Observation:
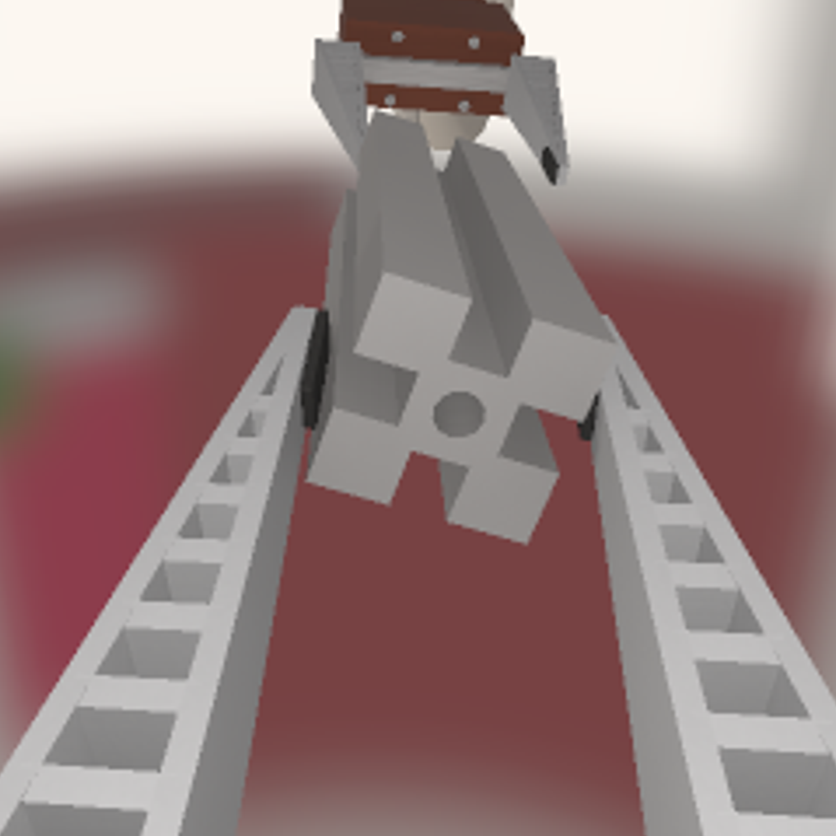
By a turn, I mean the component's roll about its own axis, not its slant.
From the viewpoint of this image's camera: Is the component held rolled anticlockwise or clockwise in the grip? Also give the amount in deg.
clockwise, 19.4 deg
